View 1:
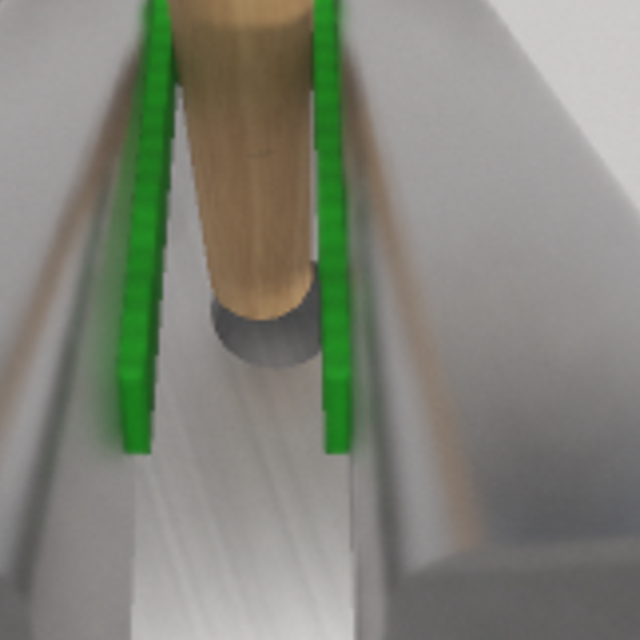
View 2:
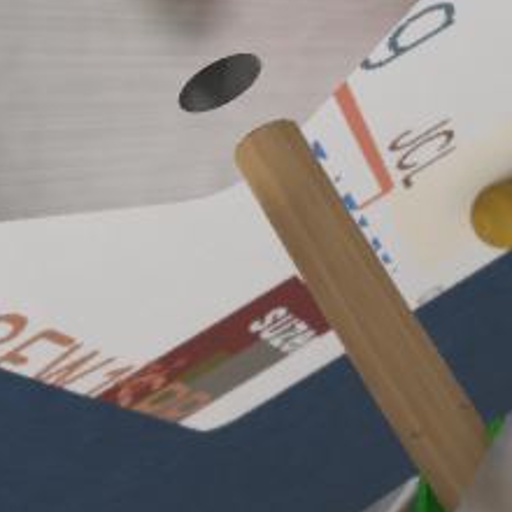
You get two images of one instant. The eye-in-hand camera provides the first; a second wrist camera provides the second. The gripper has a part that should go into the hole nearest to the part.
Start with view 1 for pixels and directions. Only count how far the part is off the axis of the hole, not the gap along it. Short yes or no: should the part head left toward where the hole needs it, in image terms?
No

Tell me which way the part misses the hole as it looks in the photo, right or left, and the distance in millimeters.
Left, 0.8 millimeters

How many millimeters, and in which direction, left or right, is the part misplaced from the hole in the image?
0.8 mm, left
